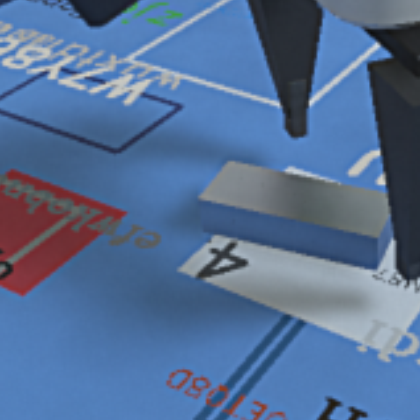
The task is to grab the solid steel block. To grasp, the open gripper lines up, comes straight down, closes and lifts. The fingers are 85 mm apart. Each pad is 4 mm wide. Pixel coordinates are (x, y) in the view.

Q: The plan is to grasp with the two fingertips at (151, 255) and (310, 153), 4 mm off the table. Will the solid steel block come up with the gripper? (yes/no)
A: yes
